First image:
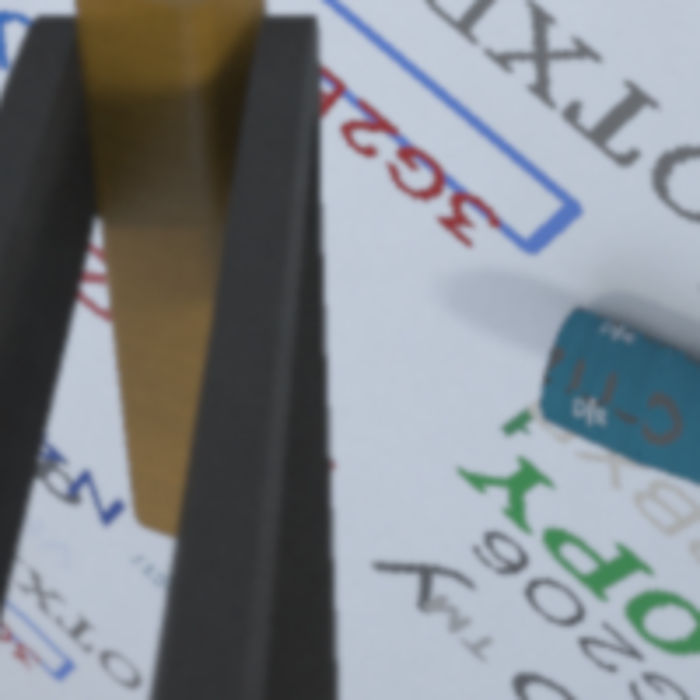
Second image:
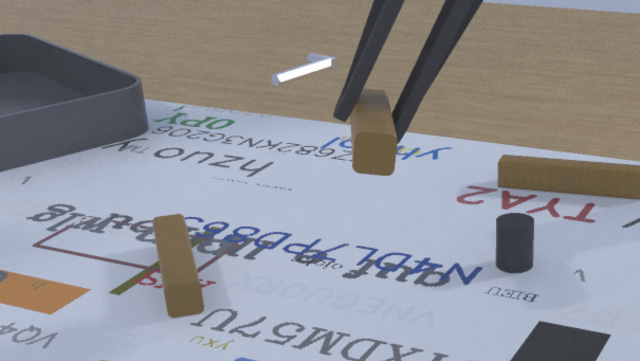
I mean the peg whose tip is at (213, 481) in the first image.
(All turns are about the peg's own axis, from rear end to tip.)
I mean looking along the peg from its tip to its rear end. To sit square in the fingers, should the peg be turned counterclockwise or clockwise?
Clockwise

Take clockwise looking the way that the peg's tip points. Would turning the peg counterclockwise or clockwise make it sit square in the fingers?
Counterclockwise

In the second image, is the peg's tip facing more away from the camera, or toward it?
Toward

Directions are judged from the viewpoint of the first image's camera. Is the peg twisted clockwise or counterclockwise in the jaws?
Clockwise

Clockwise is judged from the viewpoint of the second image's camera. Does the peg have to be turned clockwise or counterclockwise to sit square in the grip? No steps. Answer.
Clockwise
